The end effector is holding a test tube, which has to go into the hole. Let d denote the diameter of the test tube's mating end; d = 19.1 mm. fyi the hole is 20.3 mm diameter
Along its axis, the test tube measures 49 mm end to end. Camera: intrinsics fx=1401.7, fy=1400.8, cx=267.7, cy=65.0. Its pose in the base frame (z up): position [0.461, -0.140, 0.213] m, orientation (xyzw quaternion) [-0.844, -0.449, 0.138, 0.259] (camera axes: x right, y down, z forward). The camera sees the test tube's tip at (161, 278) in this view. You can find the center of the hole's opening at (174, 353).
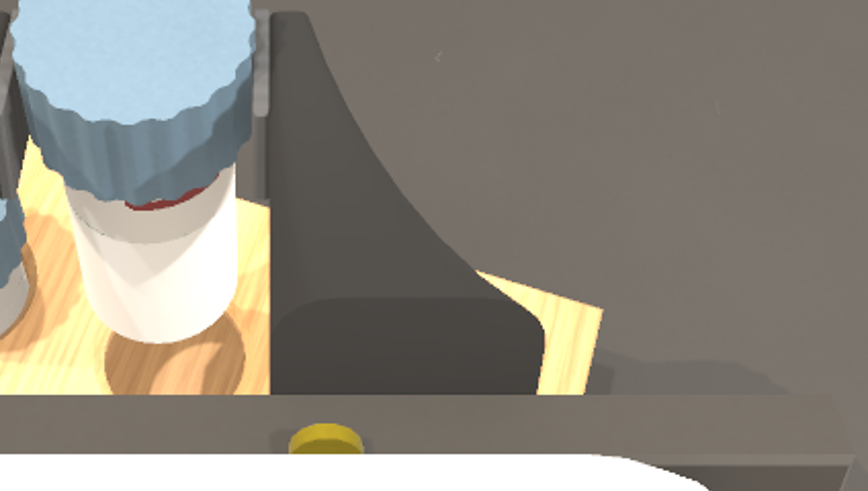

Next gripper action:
Tilt the test tube's upper end 4° towards the camera, pivoting on its leading end. Move the test tube 0.2 cm away from the camera. Then push it straight in.

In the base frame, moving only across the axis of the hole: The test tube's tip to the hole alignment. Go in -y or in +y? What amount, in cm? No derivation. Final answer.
+y, 0.1 cm

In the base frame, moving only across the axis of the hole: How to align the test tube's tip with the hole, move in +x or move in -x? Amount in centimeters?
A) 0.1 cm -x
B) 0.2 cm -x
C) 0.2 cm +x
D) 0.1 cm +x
B

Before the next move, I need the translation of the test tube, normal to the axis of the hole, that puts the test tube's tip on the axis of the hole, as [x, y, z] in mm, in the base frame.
[-1.8, 1.0, 0.0]

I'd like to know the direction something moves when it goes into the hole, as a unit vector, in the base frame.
[0.00, 0.00, -1.00]
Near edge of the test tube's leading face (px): (170, 339)
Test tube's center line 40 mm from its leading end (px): (139, 80)
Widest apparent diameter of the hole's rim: 143 px
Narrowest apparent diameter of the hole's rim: 132 px
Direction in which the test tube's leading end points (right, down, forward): [0.00, 0.62, 0.78]
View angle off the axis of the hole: 23°

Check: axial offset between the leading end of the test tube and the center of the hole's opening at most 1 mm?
No
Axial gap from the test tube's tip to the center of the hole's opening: 2.9 cm
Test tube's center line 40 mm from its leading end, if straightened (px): (136, 105)
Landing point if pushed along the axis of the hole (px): (174, 367)
